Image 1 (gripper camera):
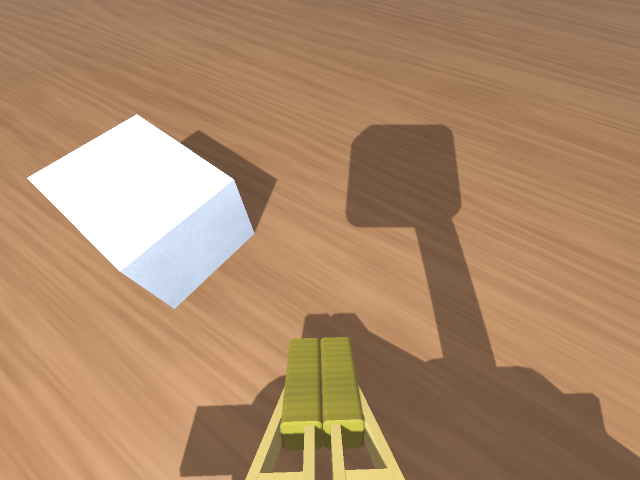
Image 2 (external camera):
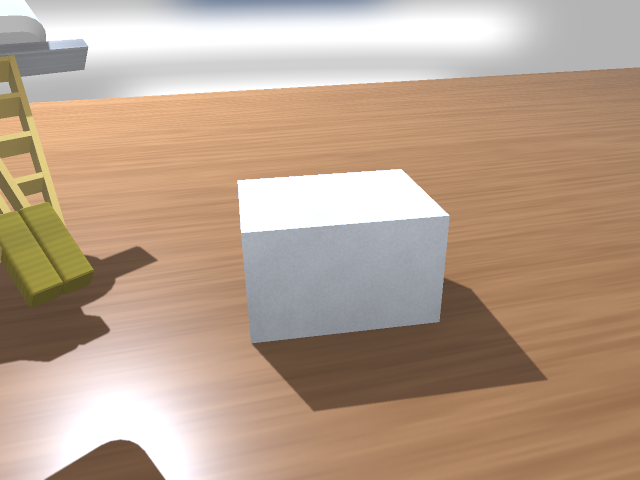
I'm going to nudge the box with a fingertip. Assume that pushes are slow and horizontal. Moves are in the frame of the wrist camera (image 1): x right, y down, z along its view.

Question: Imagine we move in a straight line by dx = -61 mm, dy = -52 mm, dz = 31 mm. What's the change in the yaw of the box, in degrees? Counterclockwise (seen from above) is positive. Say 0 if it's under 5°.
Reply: 10
